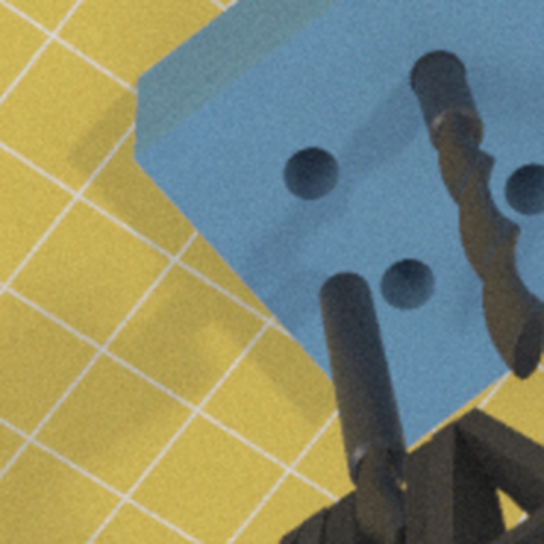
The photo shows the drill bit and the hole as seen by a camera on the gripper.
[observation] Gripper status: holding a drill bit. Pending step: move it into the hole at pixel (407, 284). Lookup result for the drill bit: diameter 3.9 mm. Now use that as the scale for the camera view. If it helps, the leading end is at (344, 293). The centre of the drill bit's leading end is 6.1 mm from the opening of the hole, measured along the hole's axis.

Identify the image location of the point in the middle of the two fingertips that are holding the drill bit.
(399, 502)

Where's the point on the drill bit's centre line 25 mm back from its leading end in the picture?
(383, 489)

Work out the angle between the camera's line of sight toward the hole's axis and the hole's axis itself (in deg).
30°

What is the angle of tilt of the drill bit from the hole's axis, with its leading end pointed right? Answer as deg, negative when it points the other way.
-1

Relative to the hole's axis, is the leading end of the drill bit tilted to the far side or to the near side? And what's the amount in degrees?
far side, 2°

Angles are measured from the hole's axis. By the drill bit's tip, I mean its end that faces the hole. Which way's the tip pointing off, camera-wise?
Away from the camera.

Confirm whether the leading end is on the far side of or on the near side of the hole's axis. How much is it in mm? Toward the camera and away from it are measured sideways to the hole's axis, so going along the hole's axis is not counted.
near side, 4 mm
